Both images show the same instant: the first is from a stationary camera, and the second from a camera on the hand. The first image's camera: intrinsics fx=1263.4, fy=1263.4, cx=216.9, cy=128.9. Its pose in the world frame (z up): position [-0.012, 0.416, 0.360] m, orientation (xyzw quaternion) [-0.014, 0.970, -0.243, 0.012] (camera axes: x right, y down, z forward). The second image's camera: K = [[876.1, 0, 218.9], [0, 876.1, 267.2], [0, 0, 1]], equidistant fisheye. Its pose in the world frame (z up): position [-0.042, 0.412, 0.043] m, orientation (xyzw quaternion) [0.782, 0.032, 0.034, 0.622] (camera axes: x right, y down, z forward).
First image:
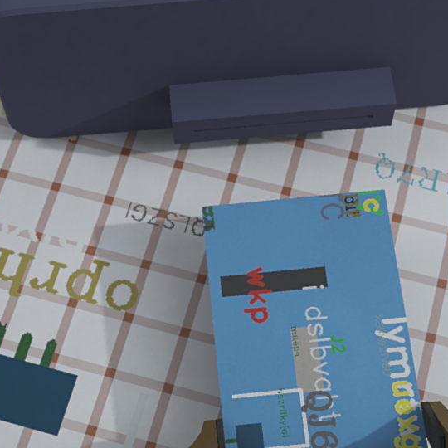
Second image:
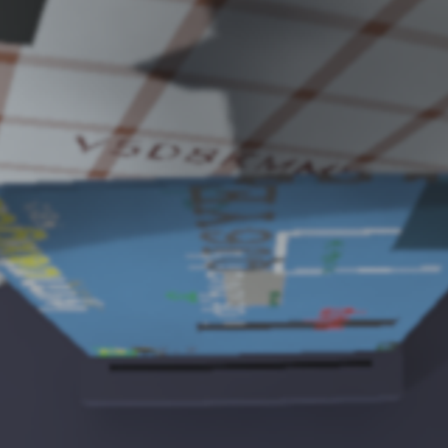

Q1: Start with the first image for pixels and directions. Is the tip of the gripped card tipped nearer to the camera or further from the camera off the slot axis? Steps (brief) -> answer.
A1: If it were straight, the gripped card would be seen about 65° from end-on
It's seen about 67° from end-on
Its back end leans 67 - 65 = 2° further from the camera, so its tip points nearer to the camera
Answer: nearer
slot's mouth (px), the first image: [283, 124]
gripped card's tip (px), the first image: [293, 198]
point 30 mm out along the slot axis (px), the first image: [295, 214]
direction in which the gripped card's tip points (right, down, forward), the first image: [-0.10, -0.89, 0.44]
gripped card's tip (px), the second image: [241, 351]
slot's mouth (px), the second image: [241, 366]
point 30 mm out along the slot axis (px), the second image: [241, 346]
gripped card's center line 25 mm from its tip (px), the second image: [239, 323]
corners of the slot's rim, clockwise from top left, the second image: [113, 364], [368, 359], [368, 366], [113, 371]
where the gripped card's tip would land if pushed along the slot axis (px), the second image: [241, 366]
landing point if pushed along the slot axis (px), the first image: [283, 123]
